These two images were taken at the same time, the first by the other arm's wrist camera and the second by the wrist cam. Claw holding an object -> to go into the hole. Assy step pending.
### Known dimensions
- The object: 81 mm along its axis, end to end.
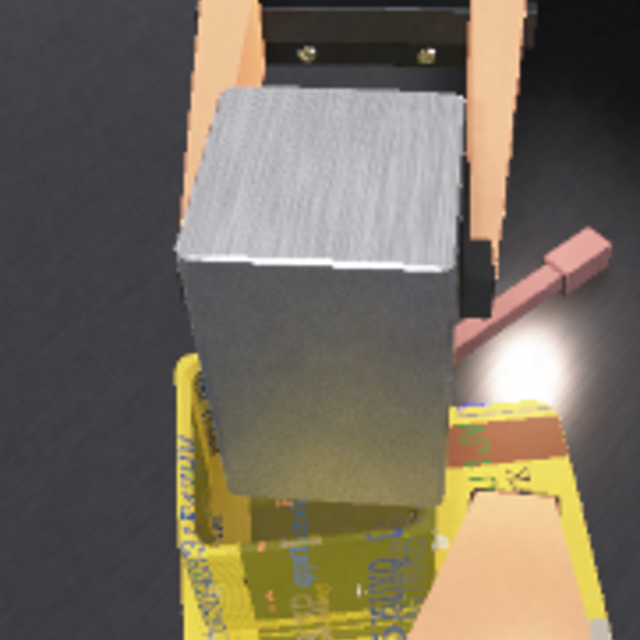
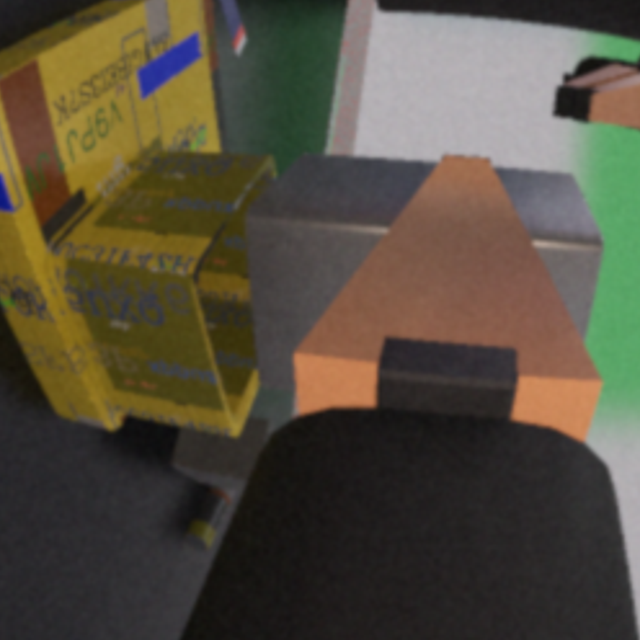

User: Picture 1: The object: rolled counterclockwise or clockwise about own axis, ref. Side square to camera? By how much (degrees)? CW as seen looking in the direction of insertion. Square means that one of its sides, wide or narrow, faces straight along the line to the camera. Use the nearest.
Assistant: 9 deg clockwise
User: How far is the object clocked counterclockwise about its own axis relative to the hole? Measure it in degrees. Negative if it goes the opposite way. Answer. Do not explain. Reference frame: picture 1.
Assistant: -11
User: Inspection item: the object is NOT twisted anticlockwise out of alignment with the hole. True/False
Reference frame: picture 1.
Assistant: True
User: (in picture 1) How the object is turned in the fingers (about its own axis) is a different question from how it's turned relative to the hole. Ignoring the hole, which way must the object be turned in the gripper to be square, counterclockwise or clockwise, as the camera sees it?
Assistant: It must be turned counterclockwise in the gripper.
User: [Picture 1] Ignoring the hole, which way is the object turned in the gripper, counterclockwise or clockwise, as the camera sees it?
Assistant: It's turned clockwise in the gripper.
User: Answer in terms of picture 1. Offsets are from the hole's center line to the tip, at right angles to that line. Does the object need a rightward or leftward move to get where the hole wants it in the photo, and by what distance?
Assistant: Leftward, 11.9 mm
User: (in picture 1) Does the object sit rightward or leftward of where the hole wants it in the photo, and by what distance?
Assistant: Rightward, 11.9 mm
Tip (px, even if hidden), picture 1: (344, 414)
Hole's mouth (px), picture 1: (299, 438)
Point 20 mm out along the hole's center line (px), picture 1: (293, 391)
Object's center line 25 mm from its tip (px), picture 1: (340, 350)
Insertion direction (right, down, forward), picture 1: [0.00, 0.56, 0.83]
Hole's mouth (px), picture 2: (252, 294)
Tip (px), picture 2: (281, 263)
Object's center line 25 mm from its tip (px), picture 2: (368, 271)
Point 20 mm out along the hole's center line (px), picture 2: (316, 301)
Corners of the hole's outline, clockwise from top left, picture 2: (270, 166), (287, 304), (237, 425), (198, 278)
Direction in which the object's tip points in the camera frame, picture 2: [-0.99, -0.08, 0.10]
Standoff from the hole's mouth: 10.3 mm
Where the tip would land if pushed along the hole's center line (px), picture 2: (248, 259)
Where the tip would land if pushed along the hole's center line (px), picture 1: (345, 438)
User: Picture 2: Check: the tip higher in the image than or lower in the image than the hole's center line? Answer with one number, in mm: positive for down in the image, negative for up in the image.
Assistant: -9.9
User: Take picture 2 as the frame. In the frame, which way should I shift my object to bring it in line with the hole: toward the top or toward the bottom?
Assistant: bottom
